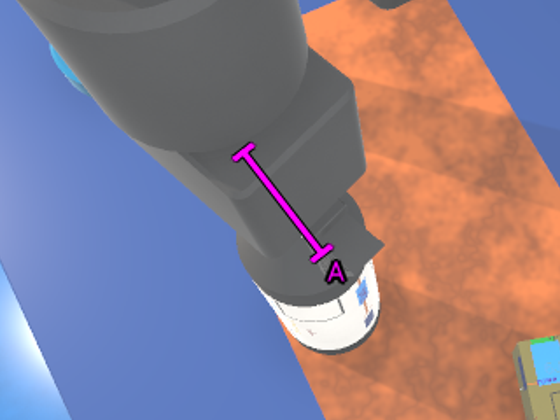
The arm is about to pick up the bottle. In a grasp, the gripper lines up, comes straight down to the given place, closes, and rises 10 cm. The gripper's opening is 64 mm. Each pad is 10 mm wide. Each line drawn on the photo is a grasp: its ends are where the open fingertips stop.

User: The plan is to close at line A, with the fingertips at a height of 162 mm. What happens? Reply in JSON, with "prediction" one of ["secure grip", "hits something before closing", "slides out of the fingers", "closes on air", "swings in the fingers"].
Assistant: {"prediction": "secure grip"}
